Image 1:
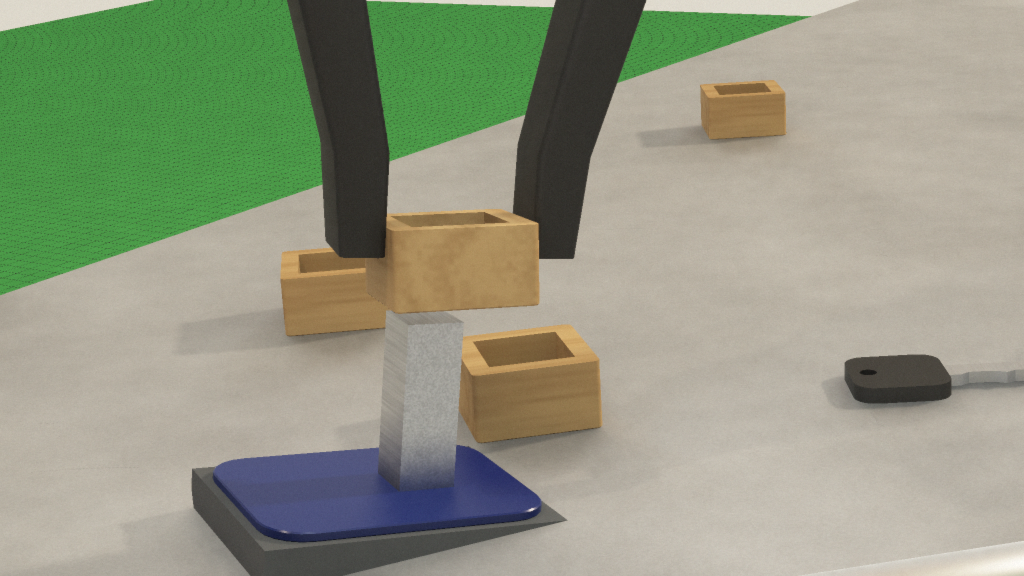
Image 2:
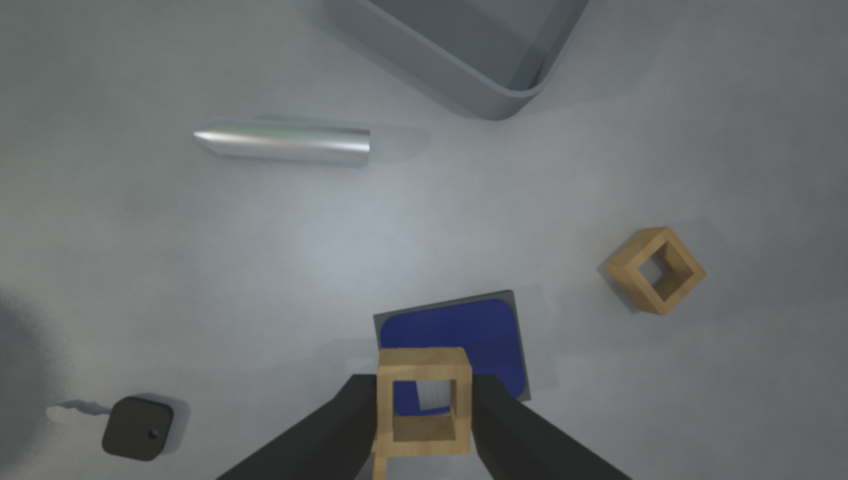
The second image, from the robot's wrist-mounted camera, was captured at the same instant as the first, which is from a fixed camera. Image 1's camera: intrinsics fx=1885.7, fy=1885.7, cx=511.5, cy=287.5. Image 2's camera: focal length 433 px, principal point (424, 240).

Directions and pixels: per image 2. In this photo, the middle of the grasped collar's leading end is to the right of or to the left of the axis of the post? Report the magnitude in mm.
Left, 5 mm
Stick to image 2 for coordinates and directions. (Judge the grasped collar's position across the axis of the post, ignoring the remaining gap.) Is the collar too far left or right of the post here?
left
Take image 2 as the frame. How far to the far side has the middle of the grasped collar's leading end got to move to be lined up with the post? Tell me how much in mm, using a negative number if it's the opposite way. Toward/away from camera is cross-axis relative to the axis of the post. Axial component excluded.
3
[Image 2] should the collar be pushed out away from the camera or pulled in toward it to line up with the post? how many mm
pushed out away from the camera, 3 mm
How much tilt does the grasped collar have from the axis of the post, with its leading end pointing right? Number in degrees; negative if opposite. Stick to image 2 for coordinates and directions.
-3
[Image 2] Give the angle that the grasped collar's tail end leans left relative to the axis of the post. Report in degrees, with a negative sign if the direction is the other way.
-3
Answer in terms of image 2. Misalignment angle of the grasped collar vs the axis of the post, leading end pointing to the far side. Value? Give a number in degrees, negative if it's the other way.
-5
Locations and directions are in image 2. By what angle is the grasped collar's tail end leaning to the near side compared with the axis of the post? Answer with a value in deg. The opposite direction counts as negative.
-5
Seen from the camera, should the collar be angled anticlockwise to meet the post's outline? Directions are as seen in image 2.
Yes
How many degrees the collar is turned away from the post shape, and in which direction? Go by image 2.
9° clockwise
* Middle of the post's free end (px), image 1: (424, 316)
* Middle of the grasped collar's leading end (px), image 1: (450, 298)
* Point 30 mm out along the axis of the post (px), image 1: (432, 170)
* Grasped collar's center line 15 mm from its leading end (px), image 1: (449, 225)
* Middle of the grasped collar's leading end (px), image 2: (421, 388)
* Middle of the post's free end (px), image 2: (434, 391)
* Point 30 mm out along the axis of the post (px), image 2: (437, 427)
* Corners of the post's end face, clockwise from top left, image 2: (415, 377), (448, 371), (454, 404), (420, 410)
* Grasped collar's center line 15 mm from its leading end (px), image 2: (424, 409)
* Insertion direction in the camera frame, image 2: [0.00, 0.00, 1.00]
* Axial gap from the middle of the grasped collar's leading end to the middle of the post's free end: 4 mm
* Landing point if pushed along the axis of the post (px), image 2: (422, 384)
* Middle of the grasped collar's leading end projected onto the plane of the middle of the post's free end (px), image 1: (449, 319)
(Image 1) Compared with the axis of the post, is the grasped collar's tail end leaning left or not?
Yes
